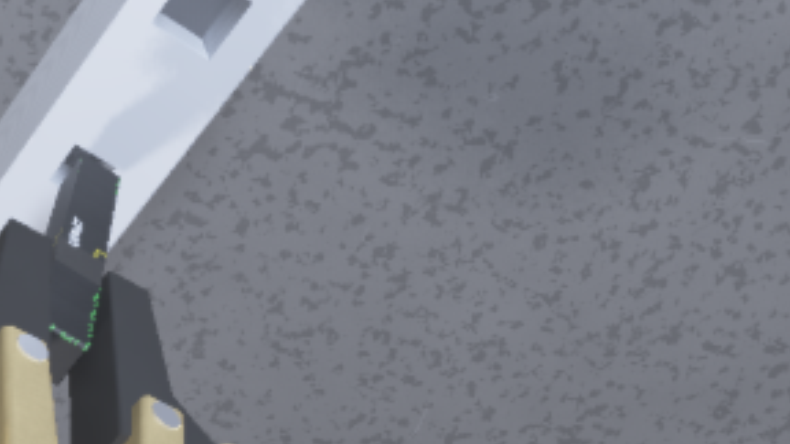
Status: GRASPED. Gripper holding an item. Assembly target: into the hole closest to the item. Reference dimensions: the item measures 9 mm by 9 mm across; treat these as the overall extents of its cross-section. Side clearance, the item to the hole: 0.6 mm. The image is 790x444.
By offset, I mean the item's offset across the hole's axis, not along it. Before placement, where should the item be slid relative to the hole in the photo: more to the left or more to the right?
It should be slid more to the left.

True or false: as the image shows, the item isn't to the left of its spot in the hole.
True

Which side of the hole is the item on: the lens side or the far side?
the lens side

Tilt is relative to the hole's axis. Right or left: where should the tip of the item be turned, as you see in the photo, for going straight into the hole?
left
